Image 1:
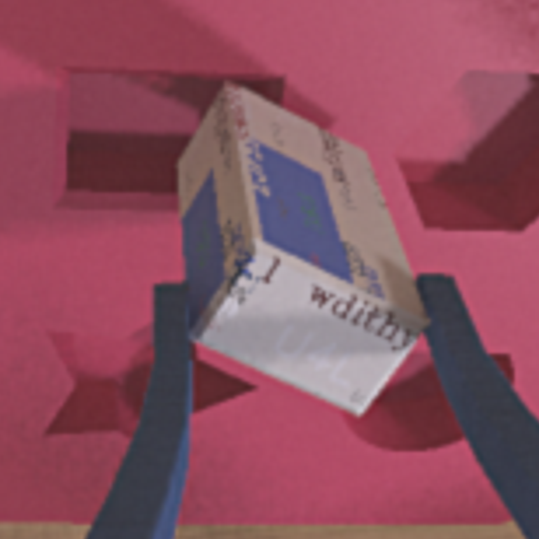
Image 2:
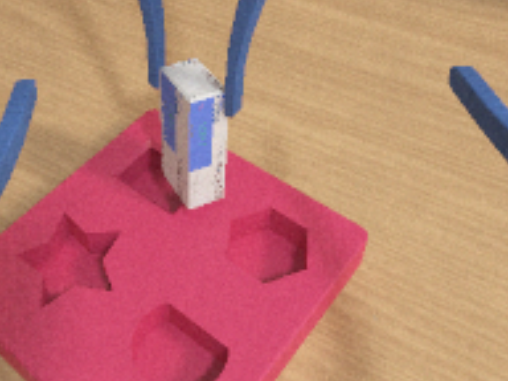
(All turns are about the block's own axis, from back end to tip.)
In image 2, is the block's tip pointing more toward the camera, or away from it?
Away
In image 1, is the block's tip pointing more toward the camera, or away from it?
Away
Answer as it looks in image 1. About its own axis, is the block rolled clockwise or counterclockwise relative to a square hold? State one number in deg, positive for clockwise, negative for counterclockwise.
+30
